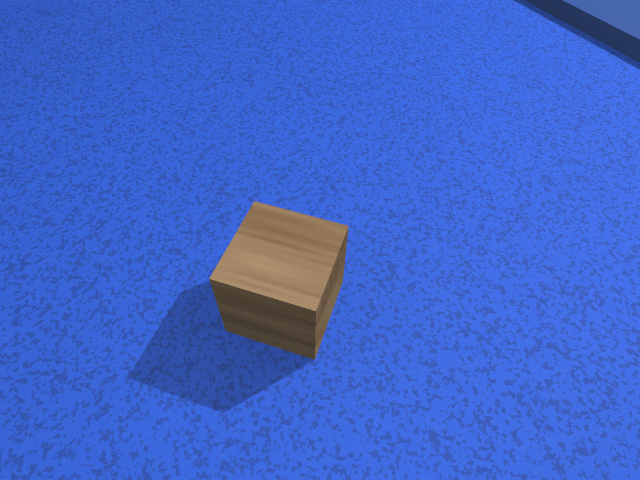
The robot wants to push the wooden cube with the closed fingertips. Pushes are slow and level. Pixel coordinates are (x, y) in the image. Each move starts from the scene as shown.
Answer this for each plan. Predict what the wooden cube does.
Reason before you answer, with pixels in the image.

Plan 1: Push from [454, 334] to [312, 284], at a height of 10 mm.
Center of mass: [284, 280]
Looking along the push, its line passes 7 mm right of the center of mass.
Pushing on the right turns it counterclockwise.
Answer: It slides, and turns counterclockwise by about 20° (seen from above).

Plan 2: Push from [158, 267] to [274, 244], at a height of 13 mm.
Center of mass: [284, 280]
Looking along the push, its line passes 22 mm left of the center of mass.
Pushing on the left turns it clockwise.
Answer: It slides, and turns clockwise by about 35° (seen from above).
